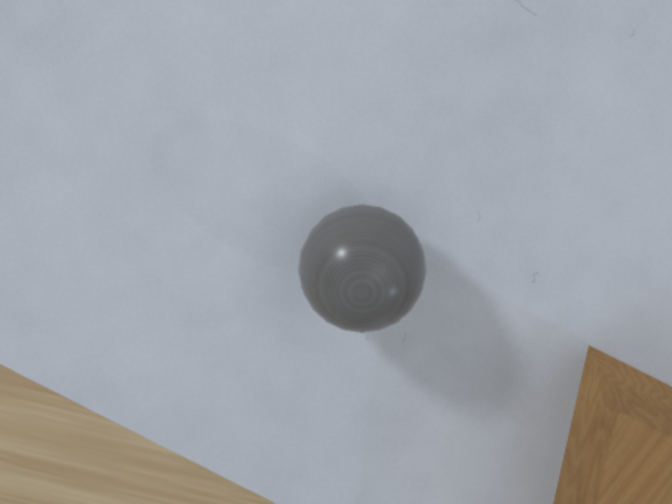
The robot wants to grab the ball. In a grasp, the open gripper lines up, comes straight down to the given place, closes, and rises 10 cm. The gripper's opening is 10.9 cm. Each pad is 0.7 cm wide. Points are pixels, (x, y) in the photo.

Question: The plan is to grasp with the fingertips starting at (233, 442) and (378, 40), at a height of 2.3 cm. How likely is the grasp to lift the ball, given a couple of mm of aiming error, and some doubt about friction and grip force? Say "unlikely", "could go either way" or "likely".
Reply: unlikely
